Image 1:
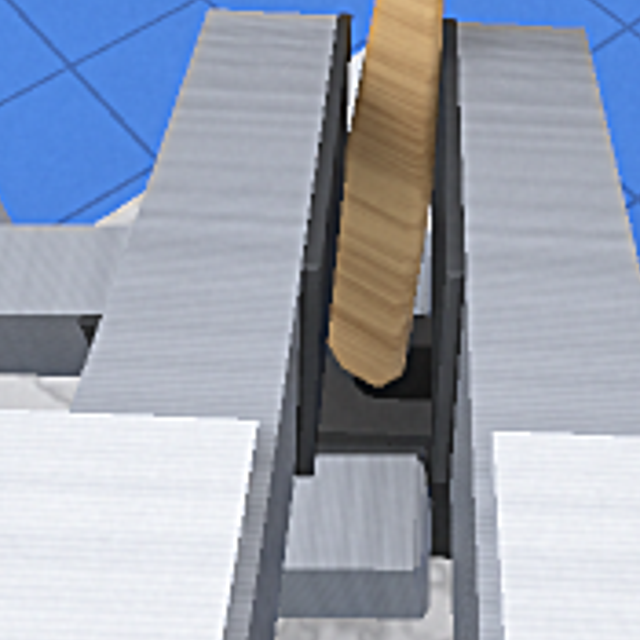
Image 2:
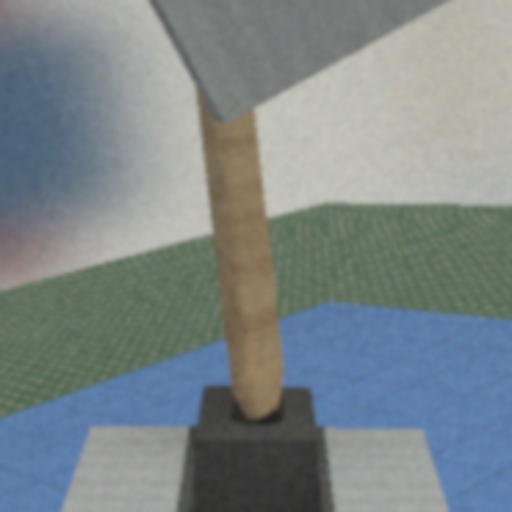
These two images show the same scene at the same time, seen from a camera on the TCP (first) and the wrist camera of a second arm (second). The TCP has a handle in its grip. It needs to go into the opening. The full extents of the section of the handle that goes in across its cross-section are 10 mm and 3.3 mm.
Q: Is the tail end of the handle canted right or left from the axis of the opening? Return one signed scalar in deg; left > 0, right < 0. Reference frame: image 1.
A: -3
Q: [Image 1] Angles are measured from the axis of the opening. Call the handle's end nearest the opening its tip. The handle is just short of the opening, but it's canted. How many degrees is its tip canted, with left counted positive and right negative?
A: +3°
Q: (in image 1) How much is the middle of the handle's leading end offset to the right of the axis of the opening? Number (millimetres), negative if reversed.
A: -5.4
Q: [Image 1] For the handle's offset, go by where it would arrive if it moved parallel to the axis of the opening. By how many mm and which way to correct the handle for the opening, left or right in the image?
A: 5.4 mm right
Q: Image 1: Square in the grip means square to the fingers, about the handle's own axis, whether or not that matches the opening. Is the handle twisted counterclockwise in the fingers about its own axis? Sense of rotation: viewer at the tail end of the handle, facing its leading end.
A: No
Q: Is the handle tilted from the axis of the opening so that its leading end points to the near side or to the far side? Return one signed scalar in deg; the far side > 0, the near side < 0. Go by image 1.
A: -7
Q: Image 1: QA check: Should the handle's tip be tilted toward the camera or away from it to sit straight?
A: The tip should be tilted 7° away from the camera.
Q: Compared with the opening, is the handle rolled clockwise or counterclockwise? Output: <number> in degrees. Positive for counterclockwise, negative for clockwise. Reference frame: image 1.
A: -28
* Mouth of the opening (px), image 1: [408, 372]
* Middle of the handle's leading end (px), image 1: [363, 370]
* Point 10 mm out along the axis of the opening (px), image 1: [411, 335]
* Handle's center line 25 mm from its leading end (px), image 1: [379, 246]
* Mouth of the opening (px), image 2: [257, 408]
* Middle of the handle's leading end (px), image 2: [262, 411]
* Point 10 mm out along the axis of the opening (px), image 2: [257, 333]
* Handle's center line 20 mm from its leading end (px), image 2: [243, 251]
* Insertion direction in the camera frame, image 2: [-0.01, 0.97, 0.22]
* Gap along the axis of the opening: 1.4 mm
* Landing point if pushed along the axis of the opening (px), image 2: [262, 422]
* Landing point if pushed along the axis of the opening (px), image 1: [362, 375]
